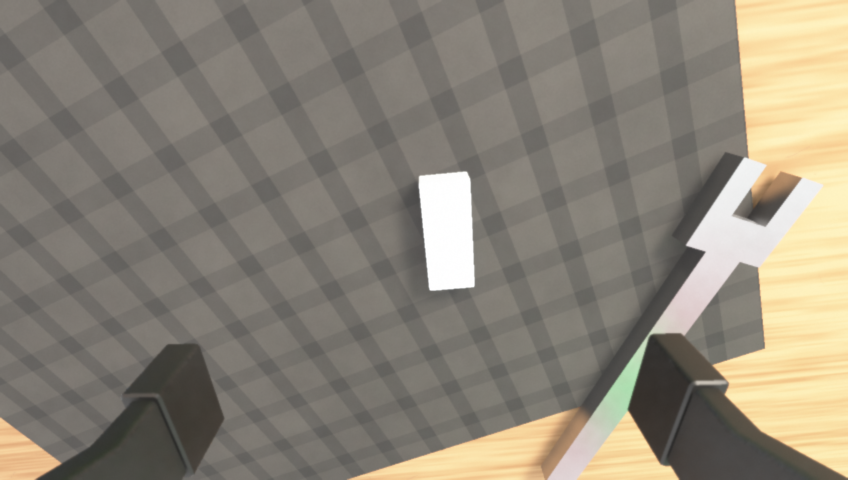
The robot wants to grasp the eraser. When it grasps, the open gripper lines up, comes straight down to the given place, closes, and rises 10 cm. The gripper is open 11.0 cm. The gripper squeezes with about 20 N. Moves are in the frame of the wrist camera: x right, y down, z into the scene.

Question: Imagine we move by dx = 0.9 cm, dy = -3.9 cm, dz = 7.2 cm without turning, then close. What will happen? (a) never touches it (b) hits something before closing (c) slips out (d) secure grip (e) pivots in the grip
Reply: a

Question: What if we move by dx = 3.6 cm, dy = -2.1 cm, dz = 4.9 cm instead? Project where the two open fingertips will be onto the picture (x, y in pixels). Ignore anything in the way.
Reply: [376, 282] and [657, 276]

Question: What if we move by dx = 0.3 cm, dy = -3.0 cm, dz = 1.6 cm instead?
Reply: [254, 263] and [615, 255]
